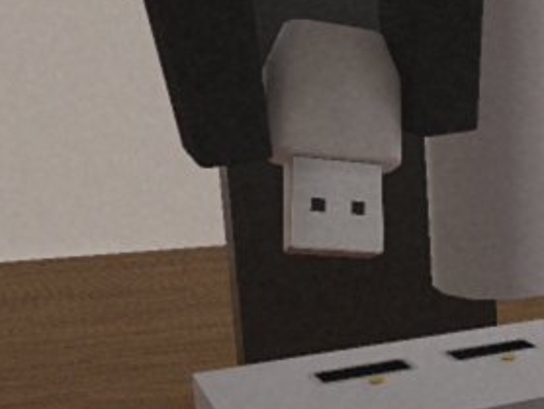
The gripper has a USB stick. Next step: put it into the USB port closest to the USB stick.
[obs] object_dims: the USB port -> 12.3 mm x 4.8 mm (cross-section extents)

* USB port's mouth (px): x=363, y=371
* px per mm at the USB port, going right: 7.6
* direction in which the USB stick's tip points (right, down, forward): [0.02, 0.99, -0.13]
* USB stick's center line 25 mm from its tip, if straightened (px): x=319, y=54
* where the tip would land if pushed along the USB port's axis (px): x=341, y=370
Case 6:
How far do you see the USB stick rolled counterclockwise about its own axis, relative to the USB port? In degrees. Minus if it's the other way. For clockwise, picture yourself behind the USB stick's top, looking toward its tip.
0
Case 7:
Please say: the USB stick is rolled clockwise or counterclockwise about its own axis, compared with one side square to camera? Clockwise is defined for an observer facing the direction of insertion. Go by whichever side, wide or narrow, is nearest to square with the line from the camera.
counterclockwise
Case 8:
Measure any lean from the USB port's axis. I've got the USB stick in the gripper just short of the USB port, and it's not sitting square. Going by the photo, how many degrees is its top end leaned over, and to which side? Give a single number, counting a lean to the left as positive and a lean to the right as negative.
-4°
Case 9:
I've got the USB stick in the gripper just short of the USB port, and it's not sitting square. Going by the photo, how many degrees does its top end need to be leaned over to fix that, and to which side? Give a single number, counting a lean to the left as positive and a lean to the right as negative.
4°
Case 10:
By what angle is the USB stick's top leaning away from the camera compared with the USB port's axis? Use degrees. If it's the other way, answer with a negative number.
20
